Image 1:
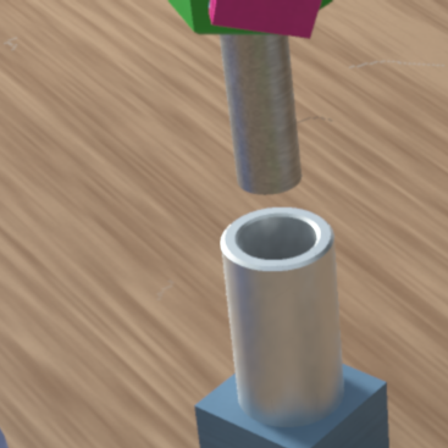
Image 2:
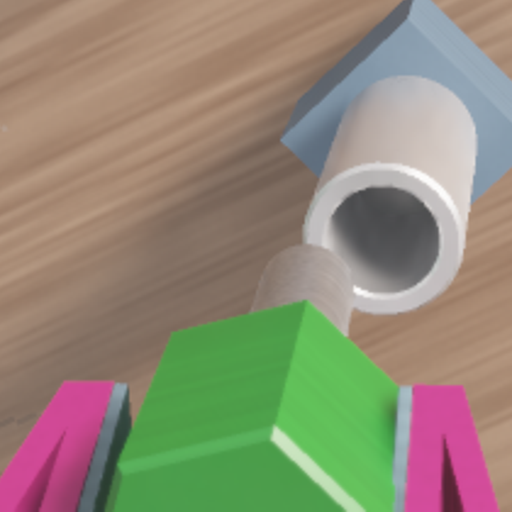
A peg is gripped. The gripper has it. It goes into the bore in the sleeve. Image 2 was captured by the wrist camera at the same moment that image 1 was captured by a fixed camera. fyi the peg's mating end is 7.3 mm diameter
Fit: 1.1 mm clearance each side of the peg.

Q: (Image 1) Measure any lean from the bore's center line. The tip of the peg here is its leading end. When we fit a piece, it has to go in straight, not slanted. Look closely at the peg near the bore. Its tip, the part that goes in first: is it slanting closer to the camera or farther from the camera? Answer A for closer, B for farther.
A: A
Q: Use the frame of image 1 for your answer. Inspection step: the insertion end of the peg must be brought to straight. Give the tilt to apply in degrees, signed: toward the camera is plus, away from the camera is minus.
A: -2°
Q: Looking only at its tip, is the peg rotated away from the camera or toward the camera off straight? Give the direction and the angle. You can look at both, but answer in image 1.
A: Toward the camera, 2°
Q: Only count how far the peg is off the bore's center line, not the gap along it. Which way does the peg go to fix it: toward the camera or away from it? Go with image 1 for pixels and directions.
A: Away from the camera, 4.7 mm.
